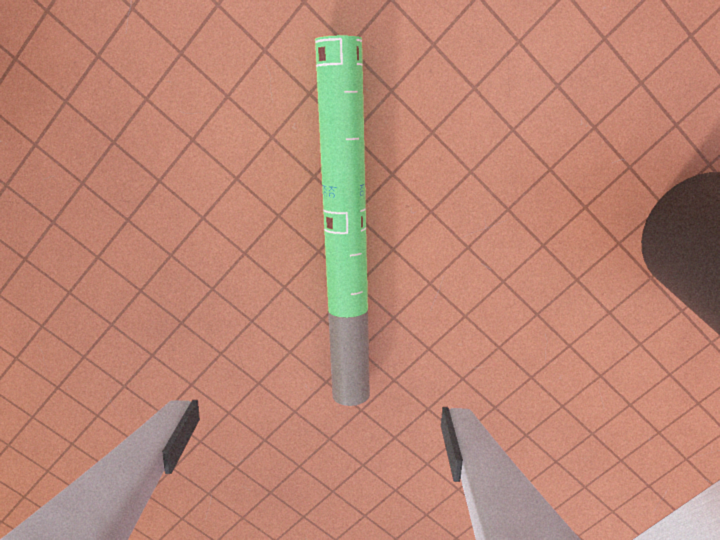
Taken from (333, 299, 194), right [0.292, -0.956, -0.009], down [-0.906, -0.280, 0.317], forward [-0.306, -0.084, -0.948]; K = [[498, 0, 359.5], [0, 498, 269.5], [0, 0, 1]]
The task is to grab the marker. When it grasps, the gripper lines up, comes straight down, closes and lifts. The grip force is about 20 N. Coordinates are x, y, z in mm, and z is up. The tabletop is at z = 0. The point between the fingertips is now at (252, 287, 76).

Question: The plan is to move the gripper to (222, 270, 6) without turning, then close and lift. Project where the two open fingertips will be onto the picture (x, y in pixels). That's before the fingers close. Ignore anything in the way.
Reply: (275, 380) and (430, 384)

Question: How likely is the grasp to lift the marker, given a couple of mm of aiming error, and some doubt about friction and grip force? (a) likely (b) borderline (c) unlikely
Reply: a
